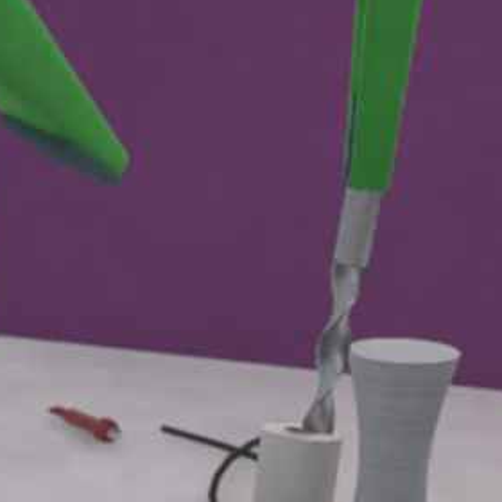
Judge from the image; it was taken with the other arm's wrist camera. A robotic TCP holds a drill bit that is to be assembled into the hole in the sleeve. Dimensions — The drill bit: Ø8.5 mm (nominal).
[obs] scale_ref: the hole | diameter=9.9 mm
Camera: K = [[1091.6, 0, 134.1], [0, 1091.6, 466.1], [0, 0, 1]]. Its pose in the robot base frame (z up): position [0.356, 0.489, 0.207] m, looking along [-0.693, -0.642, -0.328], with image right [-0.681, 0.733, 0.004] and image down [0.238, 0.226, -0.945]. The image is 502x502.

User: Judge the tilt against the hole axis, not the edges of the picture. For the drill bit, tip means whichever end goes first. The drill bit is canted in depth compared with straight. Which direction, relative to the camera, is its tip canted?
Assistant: Away from the camera
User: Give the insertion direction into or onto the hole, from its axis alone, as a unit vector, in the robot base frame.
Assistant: [0.14, 0.00, -0.99]
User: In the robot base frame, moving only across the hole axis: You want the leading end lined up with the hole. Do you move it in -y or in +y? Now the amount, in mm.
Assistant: -y, 3 mm
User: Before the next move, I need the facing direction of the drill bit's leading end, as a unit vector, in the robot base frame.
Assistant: [-0.03, -0.16, -0.99]
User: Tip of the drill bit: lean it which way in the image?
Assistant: Right
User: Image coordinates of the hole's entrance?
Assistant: (302, 430)
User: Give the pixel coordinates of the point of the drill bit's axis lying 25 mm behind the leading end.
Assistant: (334, 341)
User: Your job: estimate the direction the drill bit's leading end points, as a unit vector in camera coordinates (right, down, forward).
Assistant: [-0.10, 0.89, 0.45]
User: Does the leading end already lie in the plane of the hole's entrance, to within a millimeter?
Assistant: yes
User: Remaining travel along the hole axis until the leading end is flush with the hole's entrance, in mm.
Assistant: 1 mm
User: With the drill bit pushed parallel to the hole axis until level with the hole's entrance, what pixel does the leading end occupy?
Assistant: (316, 432)
